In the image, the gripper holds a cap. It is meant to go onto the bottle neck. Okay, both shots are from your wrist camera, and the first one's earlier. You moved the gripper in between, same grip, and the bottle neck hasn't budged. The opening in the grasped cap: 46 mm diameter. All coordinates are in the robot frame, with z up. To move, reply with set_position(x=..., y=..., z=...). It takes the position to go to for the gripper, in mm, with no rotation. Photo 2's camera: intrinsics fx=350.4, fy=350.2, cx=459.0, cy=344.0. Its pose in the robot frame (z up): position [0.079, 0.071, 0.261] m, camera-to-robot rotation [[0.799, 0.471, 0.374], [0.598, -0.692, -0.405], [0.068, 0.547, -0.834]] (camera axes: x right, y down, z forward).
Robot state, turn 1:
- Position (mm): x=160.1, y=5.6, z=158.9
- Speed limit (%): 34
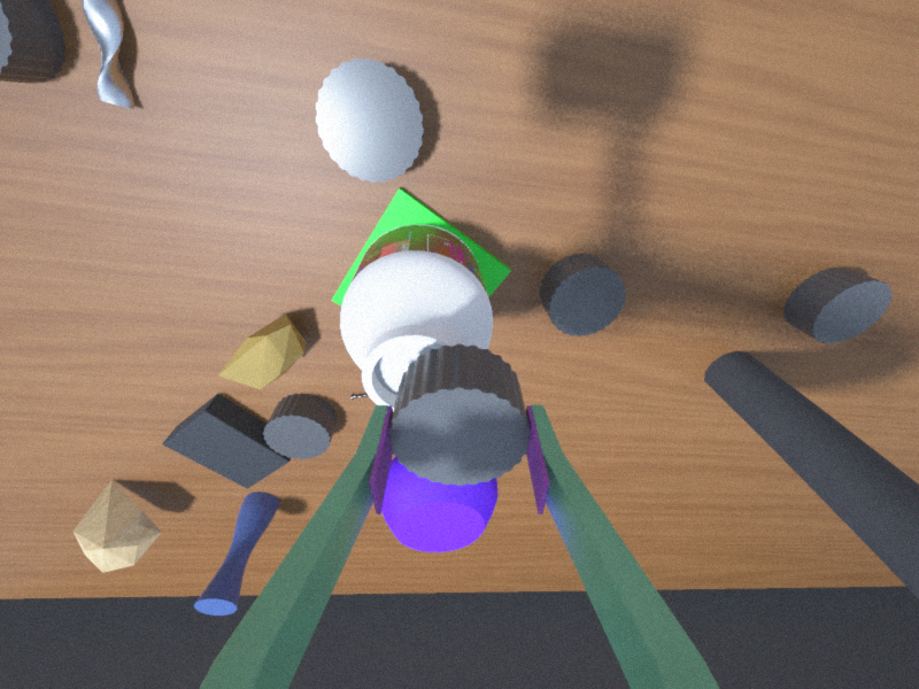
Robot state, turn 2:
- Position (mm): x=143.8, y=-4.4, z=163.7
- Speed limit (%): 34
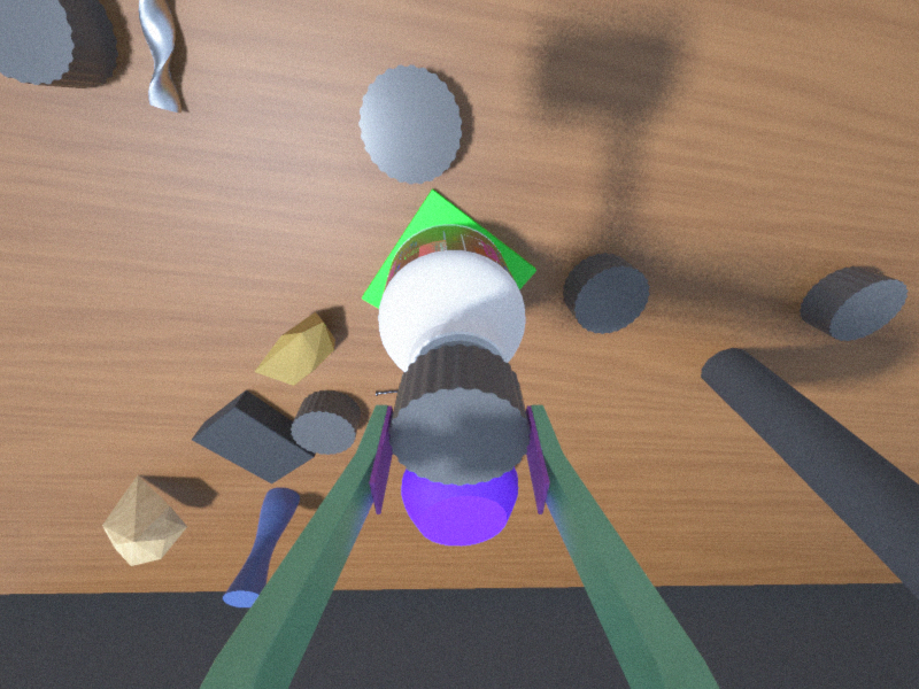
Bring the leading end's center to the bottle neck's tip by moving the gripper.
set_position(x=144.1, y=-4.4, z=150.4)
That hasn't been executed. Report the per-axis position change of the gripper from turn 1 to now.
x=-16.3, y=-10.0, z=4.8
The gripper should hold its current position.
set_position(x=143.8, y=-4.4, z=163.7)
